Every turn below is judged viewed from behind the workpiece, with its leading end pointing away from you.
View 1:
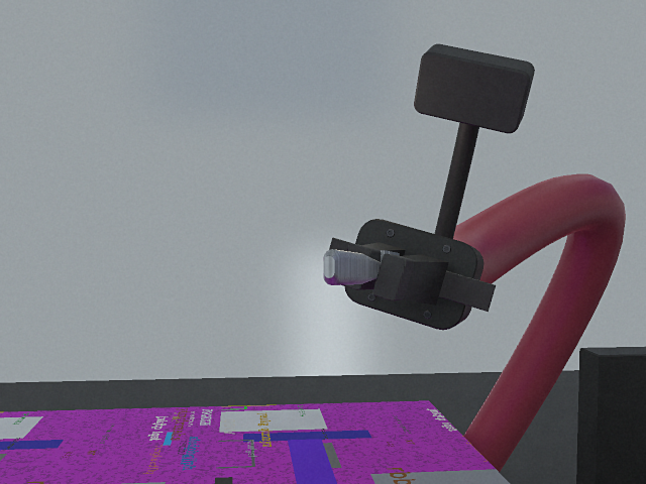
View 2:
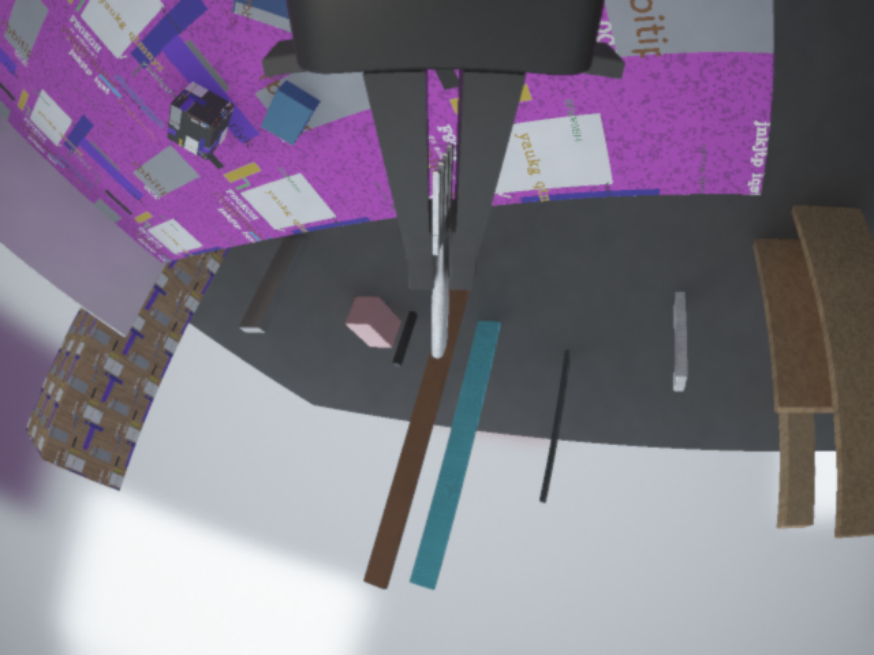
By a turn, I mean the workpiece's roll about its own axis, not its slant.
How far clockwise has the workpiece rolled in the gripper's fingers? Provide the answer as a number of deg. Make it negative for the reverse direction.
16

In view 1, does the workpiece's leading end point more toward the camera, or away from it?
toward
